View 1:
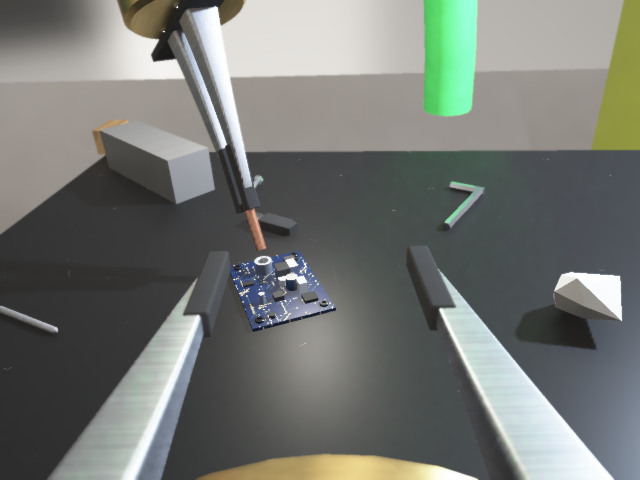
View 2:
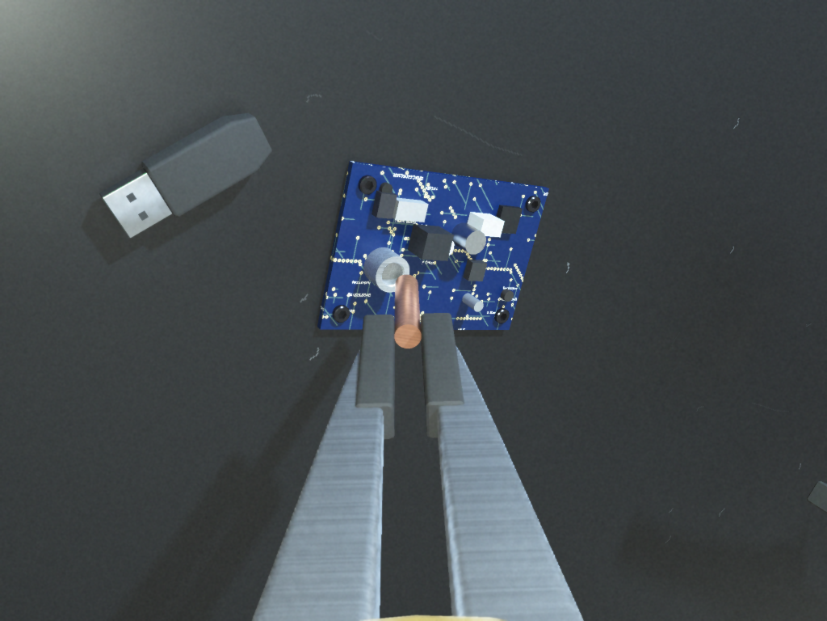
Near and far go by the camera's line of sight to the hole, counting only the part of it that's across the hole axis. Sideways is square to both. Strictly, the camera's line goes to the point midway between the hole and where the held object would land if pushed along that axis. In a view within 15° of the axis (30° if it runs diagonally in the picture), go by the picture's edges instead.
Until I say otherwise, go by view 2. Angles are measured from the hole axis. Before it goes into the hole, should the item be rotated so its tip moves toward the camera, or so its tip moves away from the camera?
It should be rotated so its tip moves toward the camera.

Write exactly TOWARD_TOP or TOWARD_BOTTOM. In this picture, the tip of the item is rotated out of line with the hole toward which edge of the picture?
TOWARD_TOP

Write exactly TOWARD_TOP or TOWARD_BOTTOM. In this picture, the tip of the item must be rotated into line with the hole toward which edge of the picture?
TOWARD_BOTTOM

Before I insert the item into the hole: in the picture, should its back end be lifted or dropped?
Lifted
